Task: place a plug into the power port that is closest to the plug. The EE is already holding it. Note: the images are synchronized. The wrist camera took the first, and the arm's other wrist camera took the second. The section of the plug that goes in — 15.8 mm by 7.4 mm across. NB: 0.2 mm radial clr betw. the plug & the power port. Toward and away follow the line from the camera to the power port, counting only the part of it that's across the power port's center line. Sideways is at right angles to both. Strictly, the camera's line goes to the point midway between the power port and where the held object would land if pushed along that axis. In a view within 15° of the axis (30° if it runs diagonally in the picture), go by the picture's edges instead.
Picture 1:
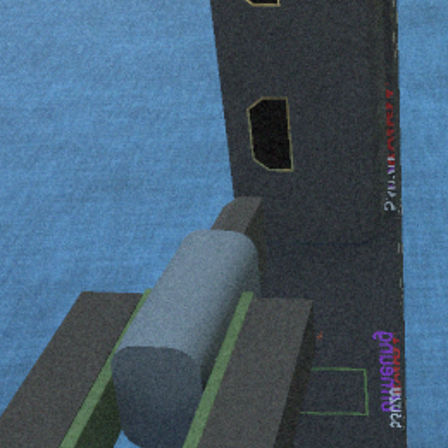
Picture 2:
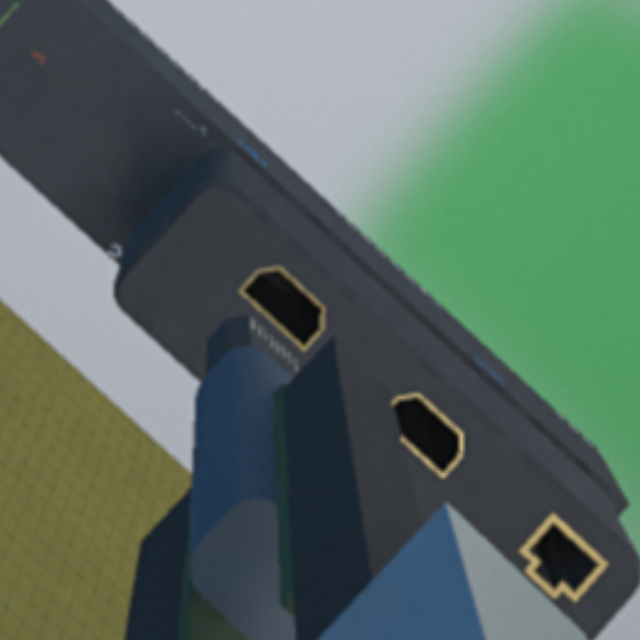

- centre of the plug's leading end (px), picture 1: [245, 233]
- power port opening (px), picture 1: [270, 134]
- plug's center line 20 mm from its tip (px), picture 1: [216, 290]
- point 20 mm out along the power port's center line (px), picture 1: [250, 178]
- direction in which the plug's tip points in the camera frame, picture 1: [0.05, -0.46, 0.89]
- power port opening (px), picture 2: [286, 303]
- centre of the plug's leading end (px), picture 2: [257, 354]
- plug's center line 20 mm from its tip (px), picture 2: [263, 428]
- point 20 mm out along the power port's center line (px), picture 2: [290, 359]
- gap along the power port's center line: 27.8 mm
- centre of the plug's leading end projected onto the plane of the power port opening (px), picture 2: [257, 277]
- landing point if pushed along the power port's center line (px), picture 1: [273, 166]

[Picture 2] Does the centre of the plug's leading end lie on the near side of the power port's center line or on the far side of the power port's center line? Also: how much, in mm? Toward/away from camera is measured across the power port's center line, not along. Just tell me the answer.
near side, 5.2 mm

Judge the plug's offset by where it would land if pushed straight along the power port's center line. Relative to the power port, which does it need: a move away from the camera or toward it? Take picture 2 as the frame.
away

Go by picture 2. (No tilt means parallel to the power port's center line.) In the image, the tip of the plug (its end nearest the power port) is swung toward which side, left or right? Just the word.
left

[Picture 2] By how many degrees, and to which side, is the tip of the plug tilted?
2° to the left

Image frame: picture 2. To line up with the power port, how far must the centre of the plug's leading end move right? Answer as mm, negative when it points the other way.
5.4

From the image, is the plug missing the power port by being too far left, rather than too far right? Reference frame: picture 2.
Yes

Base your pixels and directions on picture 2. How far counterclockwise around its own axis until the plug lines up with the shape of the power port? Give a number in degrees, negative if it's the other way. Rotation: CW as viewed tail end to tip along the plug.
1
